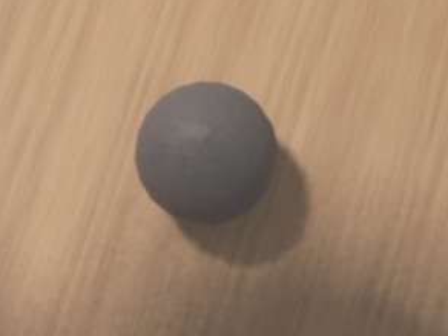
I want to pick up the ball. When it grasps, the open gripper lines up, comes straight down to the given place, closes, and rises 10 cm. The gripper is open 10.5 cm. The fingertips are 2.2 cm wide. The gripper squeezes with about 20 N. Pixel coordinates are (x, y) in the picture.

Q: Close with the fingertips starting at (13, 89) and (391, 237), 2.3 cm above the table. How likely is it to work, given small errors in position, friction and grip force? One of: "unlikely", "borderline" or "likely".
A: borderline
